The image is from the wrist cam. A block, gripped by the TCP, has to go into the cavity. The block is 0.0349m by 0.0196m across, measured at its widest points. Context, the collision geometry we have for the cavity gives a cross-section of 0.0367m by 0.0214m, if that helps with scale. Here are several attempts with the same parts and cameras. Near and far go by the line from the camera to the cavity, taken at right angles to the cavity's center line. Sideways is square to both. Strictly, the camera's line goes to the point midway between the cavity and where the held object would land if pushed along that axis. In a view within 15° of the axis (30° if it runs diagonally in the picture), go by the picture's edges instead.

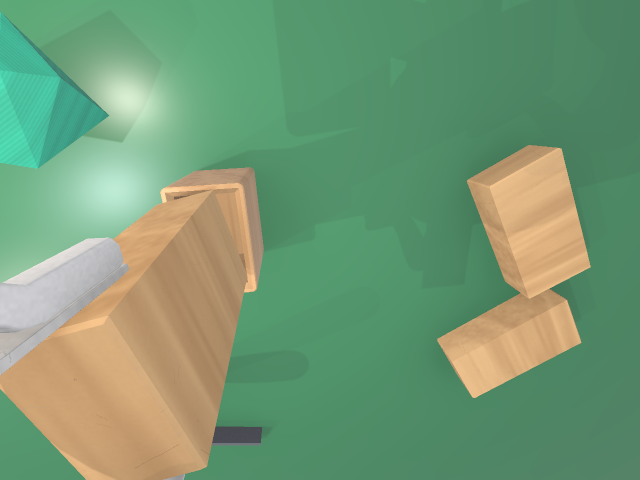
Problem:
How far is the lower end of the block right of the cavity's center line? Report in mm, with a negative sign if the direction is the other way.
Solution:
-1.4

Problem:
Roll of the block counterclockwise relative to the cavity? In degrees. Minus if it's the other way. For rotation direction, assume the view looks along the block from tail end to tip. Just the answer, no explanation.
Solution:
+11
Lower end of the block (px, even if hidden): (205, 241)
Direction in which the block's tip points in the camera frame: [-0.11, -0.39, 0.91]

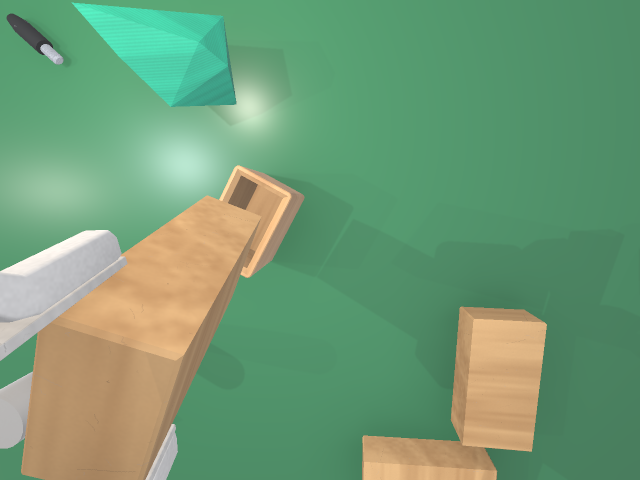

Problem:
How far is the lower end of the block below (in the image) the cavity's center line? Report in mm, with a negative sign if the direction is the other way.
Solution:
+7.3

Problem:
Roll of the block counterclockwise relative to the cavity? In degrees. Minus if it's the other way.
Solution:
+5
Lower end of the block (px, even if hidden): (221, 248)
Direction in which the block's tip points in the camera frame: [-0.01, -0.36, 0.93]

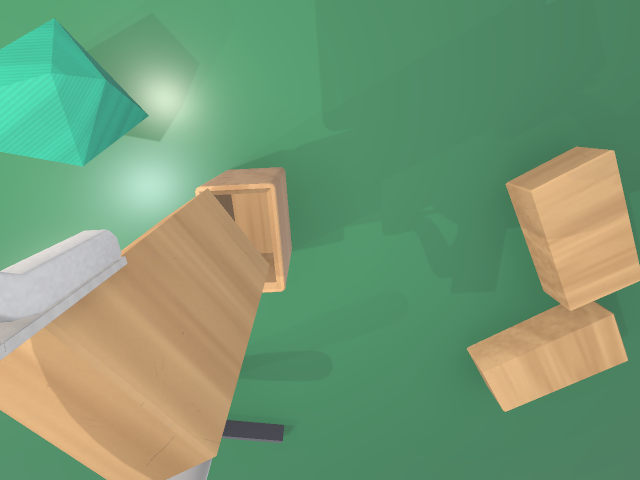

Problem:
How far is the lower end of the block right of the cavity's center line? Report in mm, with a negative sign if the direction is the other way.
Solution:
-7.4

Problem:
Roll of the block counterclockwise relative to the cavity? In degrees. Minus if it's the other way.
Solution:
+30
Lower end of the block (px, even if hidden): (219, 241)
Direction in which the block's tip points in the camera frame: [-0.02, -0.40, 0.92]

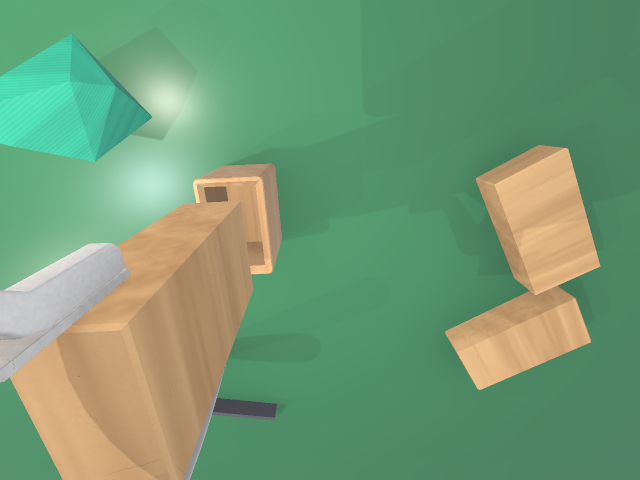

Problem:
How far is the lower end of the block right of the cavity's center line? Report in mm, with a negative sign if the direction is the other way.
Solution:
0.0

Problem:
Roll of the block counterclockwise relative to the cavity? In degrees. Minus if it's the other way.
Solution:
0
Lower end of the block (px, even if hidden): (221, 248)
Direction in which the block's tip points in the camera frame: [-0.01, -0.36, 0.93]

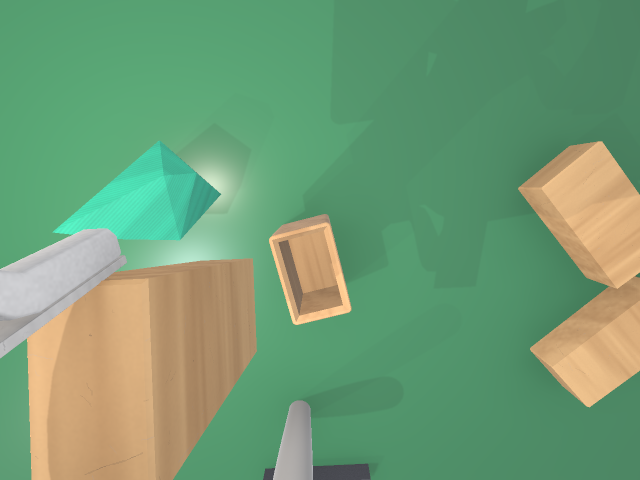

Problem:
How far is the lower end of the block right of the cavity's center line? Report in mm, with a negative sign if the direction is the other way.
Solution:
-25.7

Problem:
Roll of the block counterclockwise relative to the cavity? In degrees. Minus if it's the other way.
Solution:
-12
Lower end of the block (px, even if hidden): (229, 305)
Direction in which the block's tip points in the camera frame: [0.02, 0.01, 1.00]

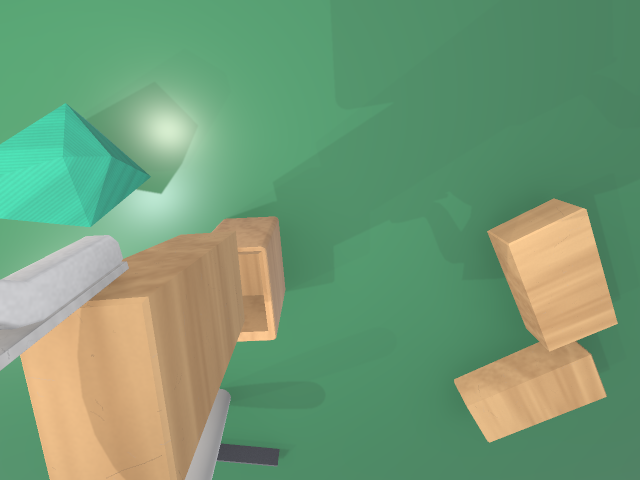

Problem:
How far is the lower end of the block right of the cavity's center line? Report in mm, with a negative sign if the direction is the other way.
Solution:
-11.1

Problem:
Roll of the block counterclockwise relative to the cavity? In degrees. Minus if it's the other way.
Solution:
0
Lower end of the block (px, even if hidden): (214, 278)
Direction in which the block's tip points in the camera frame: [-0.08, -0.17, 0.98]

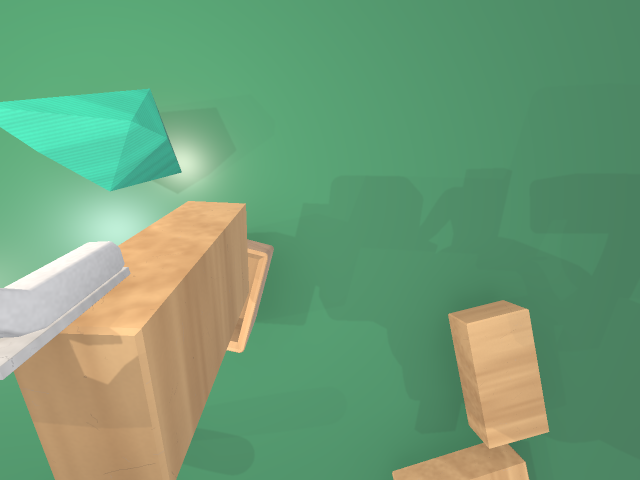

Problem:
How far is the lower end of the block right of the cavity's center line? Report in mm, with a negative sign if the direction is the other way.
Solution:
+3.1

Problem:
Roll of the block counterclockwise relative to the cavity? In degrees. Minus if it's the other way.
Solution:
+13
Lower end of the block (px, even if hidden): (221, 248)
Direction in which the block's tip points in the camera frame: [-0.01, -0.36, 0.93]
